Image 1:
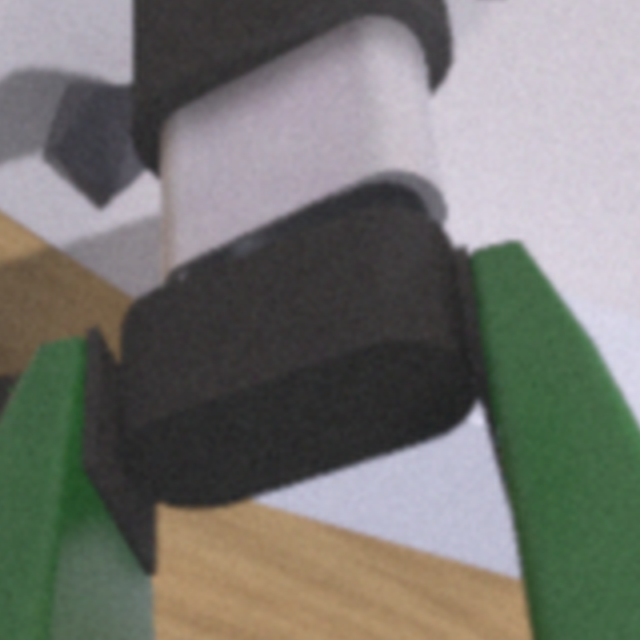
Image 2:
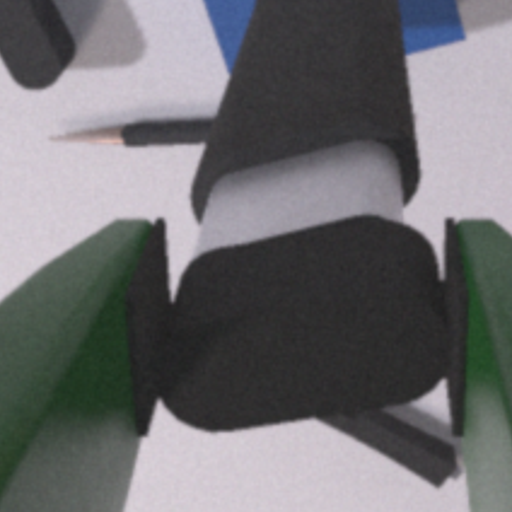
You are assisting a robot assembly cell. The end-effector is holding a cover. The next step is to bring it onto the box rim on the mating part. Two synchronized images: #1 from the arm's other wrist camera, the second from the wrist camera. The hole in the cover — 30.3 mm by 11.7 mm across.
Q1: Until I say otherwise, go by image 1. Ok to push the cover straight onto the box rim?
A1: No. Turn the cover 5° counterclockwise, as seen from its back end. Move the cover 2 mm right and 1 mm to the near side. Then guide it straight on.
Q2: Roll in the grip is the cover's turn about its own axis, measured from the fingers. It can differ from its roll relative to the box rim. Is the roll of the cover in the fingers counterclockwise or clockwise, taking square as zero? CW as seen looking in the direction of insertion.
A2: counterclockwise
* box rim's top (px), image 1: (300, 255)
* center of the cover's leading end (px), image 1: (285, 297)
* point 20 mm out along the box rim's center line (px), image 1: (313, 415)
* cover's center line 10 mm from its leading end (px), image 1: (291, 376)
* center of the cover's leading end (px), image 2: (308, 283)
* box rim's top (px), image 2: (295, 269)
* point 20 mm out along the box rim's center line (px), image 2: (284, 366)
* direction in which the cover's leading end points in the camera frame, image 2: [0.00, -0.32, 0.95]
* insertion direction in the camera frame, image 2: [0.00, -0.32, 0.95]
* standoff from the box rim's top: 4 mm
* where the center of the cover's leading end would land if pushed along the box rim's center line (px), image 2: (310, 264)
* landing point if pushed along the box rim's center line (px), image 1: (283, 264)
